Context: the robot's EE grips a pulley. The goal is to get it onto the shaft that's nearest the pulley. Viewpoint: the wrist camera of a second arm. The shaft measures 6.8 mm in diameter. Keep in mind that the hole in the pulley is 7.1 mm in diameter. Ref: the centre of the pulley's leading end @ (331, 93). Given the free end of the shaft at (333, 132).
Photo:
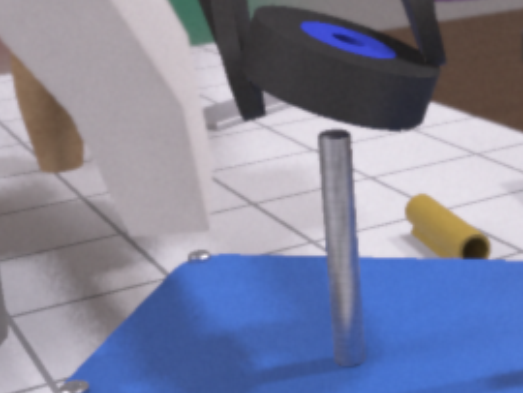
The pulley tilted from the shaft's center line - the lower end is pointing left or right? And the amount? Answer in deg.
Left, 21°
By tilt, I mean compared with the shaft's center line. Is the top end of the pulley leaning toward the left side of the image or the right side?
Right side
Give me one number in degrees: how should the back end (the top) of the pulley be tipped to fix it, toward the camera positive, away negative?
-2°
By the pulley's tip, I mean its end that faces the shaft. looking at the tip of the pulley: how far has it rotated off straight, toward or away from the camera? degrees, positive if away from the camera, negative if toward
+2°
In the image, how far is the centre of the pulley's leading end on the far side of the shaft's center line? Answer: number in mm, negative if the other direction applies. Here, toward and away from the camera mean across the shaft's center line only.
5
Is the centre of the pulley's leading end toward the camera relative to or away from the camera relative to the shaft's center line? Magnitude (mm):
Away, 5 mm
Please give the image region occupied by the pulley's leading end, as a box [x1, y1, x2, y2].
[238, 57, 422, 132]
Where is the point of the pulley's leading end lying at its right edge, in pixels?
(422, 120)
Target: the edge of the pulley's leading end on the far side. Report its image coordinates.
(330, 70)
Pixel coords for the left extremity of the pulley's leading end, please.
(238, 66)
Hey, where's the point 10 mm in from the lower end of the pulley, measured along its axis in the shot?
(346, 47)
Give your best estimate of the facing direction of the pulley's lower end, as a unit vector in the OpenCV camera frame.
[-0.31, 0.91, 0.29]
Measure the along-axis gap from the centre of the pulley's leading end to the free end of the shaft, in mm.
7 mm
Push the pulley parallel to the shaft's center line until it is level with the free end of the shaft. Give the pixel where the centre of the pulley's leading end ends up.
(333, 126)
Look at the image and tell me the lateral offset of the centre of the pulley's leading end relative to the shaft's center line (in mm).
5 mm
